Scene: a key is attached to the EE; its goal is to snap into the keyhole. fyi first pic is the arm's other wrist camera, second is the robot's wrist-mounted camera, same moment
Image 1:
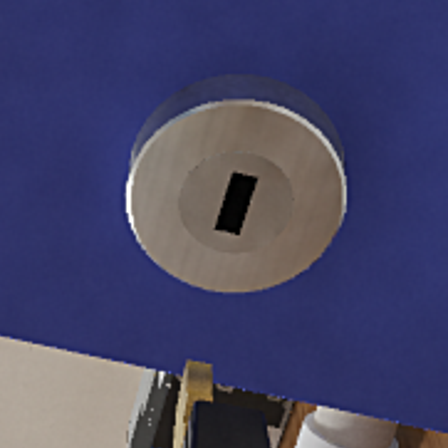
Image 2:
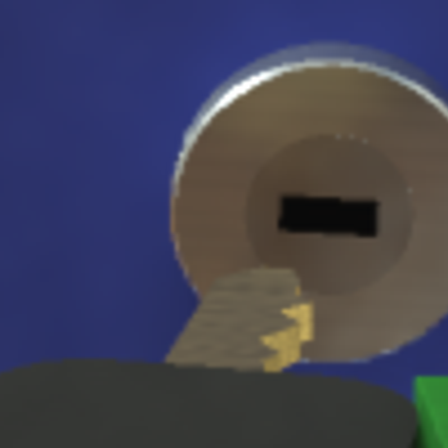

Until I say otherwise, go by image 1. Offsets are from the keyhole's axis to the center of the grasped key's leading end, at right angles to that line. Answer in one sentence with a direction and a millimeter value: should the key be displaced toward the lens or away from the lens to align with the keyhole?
It should be displaced 3 mm toward the lens.
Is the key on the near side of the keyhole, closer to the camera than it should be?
No
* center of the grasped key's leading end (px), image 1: [197, 369]
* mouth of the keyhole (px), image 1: [235, 203]
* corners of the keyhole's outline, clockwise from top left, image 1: [232, 171], [258, 177], [239, 235], [214, 229]
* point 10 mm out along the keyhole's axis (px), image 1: [235, 253]
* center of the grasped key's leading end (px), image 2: [276, 285]
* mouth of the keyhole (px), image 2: [328, 215]
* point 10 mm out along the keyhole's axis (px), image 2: [326, 253]
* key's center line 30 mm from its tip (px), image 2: [191, 436]
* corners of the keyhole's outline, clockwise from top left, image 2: [280, 194], [379, 200], [377, 237], [278, 231]
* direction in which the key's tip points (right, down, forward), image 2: [0.27, -0.29, 0.92]
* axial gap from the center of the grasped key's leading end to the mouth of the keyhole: 28 mm
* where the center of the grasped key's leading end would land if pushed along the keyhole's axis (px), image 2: [289, 177]
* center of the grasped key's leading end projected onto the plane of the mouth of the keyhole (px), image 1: [203, 222]
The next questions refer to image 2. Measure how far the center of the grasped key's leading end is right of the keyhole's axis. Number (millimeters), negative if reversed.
-3
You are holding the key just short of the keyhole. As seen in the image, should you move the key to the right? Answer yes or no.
Yes
